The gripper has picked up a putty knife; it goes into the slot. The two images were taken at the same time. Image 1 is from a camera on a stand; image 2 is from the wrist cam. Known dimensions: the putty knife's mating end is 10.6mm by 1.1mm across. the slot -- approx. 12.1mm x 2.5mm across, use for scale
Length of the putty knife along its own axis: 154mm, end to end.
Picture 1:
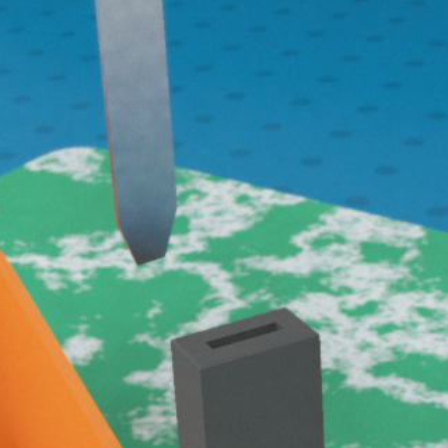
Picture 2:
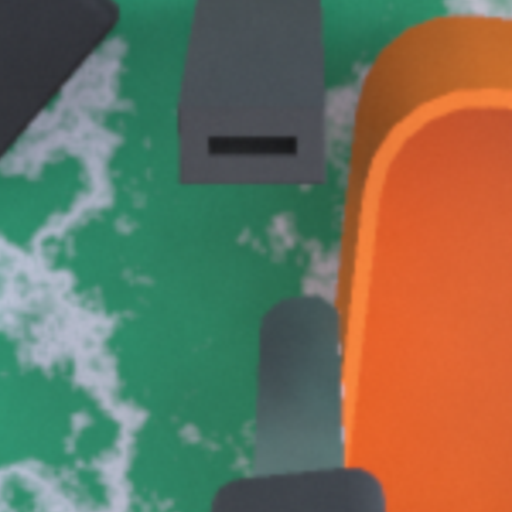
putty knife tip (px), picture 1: [150, 260]
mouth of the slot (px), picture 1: [244, 335]
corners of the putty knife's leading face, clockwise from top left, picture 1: [136, 264], [163, 255], [165, 257], [137, 265]
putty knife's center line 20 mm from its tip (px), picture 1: [140, 143]
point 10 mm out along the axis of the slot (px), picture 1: [241, 276]
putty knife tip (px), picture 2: [300, 298]
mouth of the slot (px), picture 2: [252, 146]
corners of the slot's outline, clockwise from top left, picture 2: [207, 137], [296, 136], [296, 155], [207, 155]
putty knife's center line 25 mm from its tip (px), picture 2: [299, 364]
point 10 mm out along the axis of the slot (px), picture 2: [250, 167]
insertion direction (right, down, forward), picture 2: [0.01, -0.54, 0.84]
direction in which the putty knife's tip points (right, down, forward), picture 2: [0.01, -0.54, 0.84]
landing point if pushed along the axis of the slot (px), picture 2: [300, 282]
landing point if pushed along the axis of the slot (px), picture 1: [153, 297]
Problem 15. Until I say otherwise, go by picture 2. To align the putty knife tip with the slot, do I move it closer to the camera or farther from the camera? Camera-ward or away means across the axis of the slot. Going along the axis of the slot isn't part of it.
closer
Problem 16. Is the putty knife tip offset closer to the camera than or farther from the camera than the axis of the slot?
farther
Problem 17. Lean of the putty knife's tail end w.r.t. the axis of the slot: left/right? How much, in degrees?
0.1° left
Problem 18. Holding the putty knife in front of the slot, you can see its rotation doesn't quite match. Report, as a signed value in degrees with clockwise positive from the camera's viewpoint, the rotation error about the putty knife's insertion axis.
-6.4 degrees
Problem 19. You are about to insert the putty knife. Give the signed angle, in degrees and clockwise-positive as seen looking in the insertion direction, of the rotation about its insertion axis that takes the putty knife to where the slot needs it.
+6.4°
